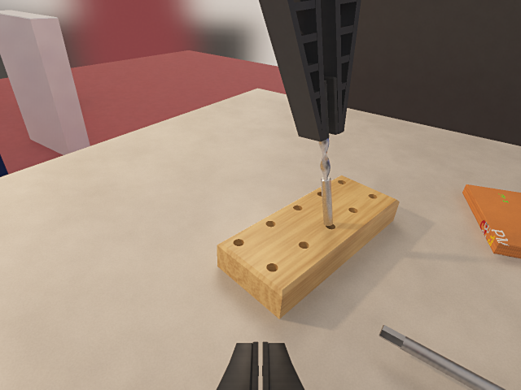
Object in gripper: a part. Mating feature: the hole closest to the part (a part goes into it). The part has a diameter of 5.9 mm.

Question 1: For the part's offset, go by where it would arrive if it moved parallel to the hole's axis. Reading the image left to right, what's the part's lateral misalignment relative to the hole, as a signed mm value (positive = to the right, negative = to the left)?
-1.6 mm

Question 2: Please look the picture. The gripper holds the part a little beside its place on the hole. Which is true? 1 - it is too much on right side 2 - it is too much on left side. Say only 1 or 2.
2

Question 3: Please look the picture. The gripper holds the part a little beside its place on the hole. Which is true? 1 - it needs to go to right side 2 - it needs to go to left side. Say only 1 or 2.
1

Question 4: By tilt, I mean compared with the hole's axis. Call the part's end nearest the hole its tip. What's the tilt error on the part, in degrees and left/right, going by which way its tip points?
12° right

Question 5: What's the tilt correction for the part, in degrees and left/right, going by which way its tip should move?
12° left
